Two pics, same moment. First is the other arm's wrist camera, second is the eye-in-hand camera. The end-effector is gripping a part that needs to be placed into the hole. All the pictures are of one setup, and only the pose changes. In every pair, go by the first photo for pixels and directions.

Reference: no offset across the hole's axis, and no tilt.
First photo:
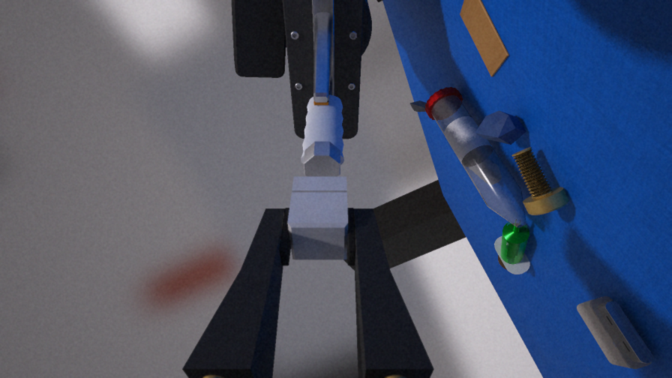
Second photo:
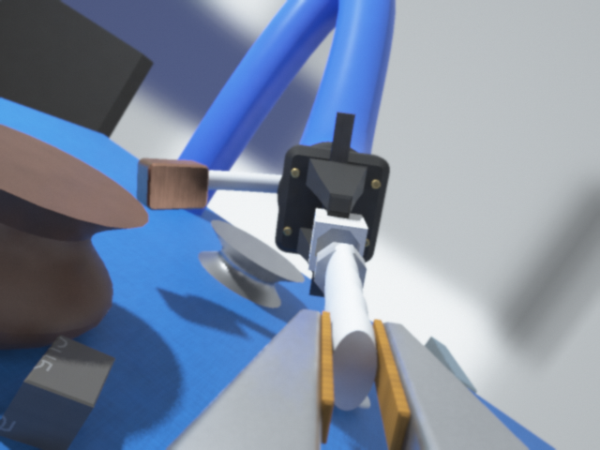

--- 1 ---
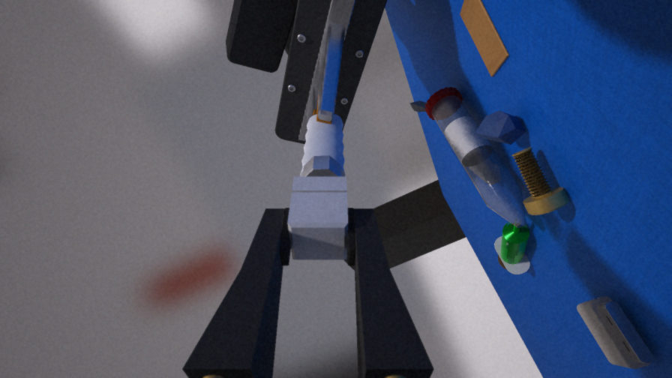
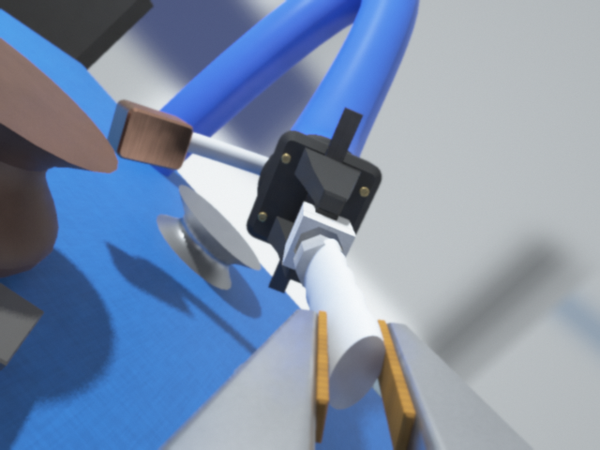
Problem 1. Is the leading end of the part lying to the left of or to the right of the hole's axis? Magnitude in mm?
Right, 0.3 mm

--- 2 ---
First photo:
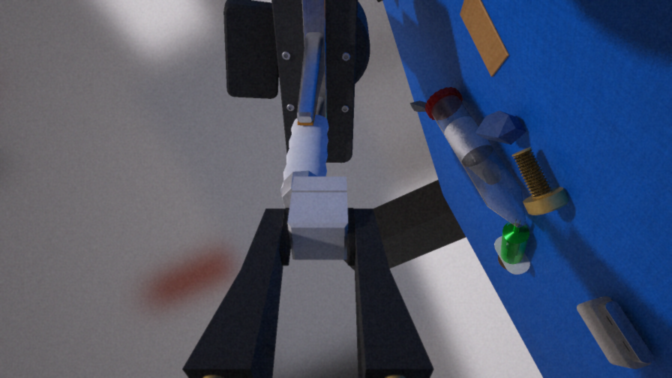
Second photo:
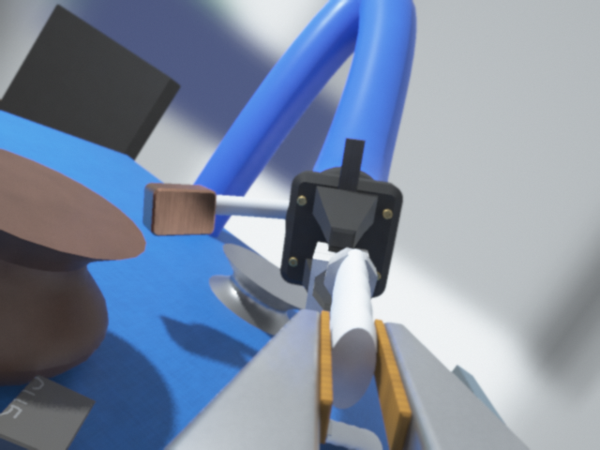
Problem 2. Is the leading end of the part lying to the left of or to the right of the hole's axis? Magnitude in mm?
Left, 7.2 mm
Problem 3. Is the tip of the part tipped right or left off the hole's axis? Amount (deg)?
0°

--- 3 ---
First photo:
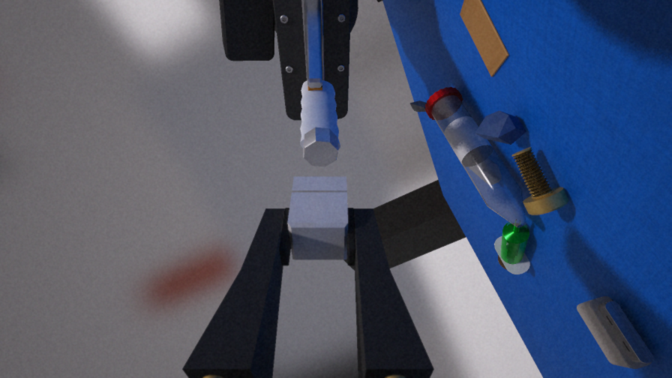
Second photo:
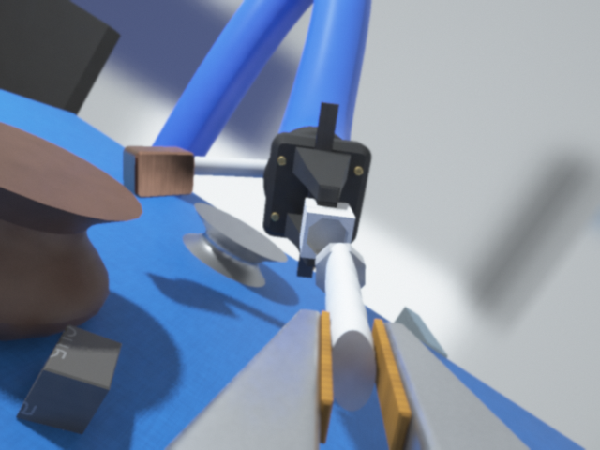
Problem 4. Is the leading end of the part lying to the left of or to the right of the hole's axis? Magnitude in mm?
Left, 0.9 mm
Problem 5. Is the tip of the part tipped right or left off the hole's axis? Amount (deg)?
Right, 3°
